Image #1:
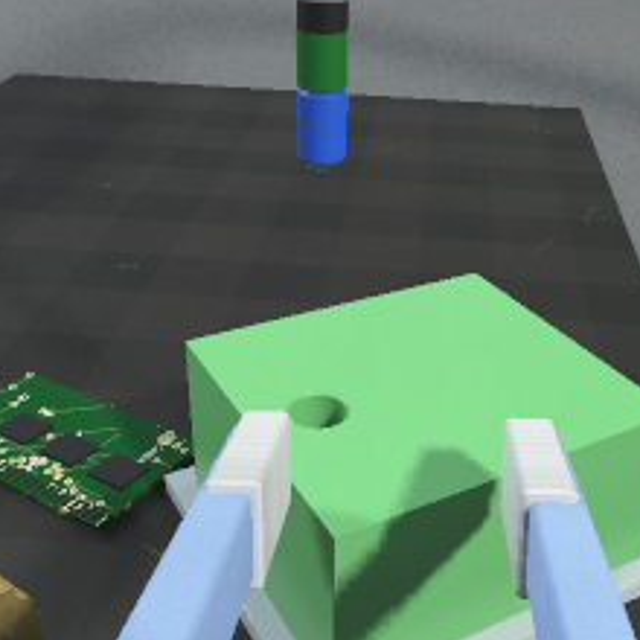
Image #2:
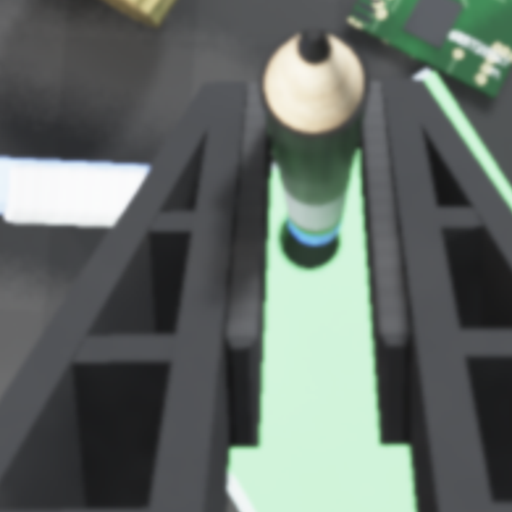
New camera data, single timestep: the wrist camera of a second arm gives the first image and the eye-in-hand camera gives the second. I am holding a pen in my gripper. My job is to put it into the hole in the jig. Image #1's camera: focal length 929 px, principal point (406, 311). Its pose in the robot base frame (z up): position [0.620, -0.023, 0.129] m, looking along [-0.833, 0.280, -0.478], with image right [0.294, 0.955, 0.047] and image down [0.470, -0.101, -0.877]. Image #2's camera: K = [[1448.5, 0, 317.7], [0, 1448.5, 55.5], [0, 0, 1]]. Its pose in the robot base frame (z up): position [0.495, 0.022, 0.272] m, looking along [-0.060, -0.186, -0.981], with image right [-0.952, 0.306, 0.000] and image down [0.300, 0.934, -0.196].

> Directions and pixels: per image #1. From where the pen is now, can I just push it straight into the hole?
Yes. It's lined up and straight, so slide it straight in.
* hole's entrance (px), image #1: (318, 409)
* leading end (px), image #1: (321, 160)
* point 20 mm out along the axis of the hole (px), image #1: (318, 306)
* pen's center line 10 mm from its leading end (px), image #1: (322, 94)
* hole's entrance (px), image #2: (310, 238)
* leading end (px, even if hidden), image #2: (315, 216)
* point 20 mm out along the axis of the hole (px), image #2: (309, 228)
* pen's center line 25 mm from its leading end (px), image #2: (315, 197)
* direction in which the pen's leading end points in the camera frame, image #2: [0.00, 0.20, 0.98]
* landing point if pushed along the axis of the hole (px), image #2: (316, 240)
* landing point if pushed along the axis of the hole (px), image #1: (320, 405)
